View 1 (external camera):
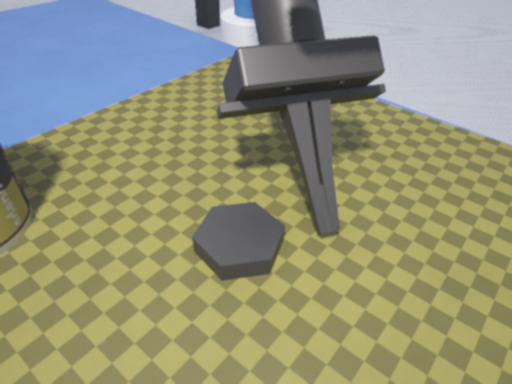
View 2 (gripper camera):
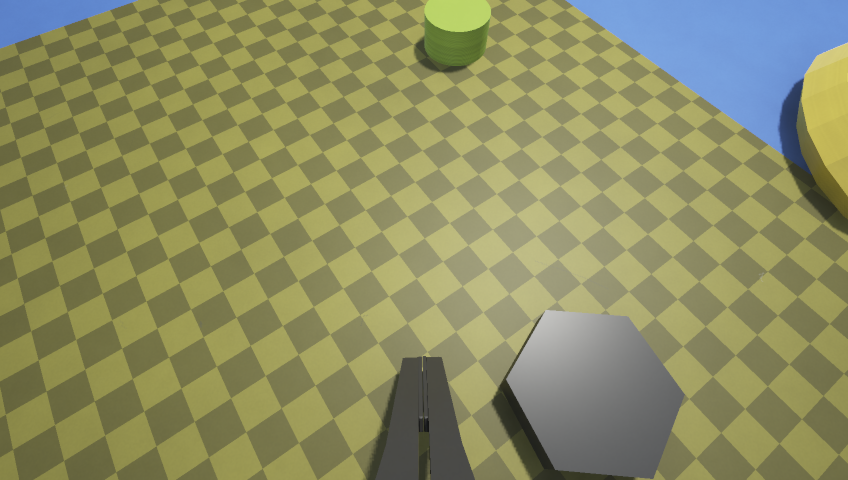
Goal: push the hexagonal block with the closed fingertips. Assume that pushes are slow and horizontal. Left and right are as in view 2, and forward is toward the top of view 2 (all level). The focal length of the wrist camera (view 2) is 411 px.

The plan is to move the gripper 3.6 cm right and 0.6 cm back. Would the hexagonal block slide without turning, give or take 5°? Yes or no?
Yes

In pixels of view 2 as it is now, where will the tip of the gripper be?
[527, 381]

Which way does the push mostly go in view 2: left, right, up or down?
right

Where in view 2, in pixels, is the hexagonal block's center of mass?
[587, 389]
